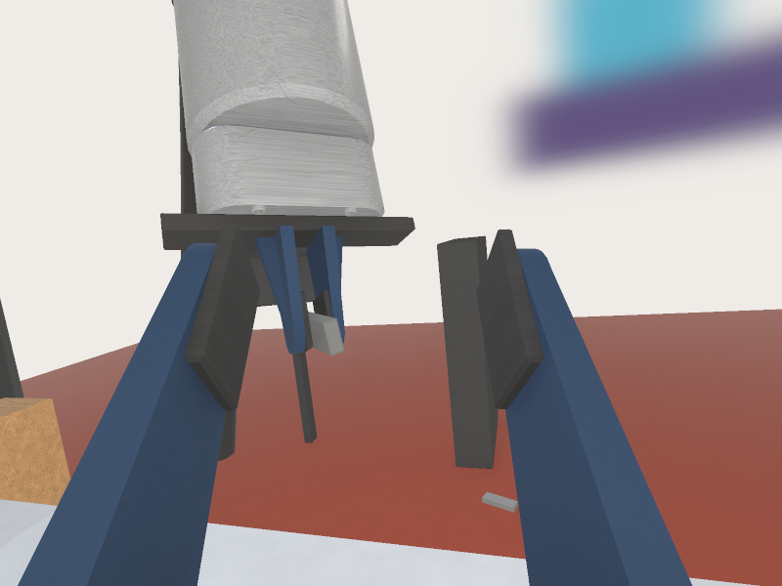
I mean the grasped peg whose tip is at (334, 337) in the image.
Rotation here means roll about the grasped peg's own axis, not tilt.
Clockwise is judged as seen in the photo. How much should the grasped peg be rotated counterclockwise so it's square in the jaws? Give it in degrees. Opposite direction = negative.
-11
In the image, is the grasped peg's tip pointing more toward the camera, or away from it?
Toward
